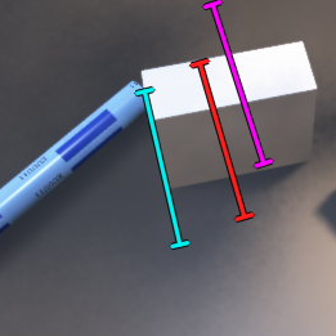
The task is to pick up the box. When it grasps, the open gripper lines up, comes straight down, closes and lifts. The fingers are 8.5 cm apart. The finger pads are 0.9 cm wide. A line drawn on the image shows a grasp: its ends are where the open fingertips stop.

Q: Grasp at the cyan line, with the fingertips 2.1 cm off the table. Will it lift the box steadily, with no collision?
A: Yes
